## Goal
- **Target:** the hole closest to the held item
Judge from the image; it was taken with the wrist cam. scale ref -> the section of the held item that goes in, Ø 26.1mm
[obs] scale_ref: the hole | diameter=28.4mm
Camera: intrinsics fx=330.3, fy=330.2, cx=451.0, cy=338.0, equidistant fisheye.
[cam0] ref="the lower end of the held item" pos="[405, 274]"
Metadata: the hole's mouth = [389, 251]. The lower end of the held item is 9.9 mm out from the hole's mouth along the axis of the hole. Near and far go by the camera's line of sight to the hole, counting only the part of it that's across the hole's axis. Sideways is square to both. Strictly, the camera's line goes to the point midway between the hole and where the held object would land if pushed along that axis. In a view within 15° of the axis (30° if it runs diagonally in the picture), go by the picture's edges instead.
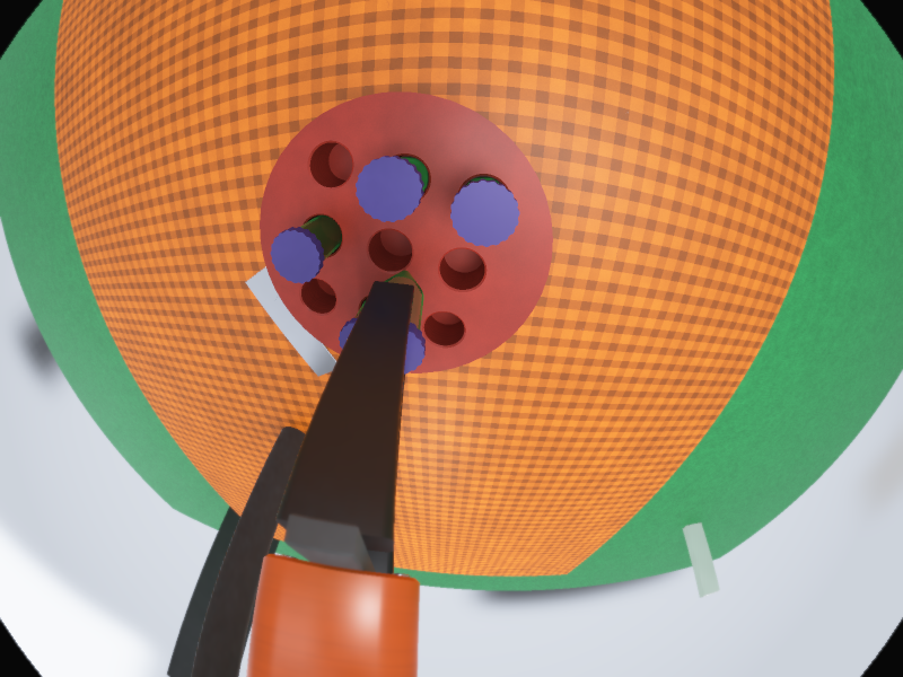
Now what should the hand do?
Swing the held item's rear end 7.6° left and 3.5° to the near side, pivoting on its tip. Shift the held item 15.6 mm left and 3.6 mm to the near side. Then guide it straight in.
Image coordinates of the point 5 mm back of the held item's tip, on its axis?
[404, 279]
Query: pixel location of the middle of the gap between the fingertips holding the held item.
[391, 325]
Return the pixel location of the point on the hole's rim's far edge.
[379, 269]
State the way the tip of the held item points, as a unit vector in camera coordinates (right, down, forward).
[0.00, -0.67, 0.74]
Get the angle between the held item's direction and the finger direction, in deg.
0.0
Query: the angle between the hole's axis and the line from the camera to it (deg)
25.0
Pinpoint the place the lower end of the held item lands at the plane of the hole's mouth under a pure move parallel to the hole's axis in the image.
[408, 268]
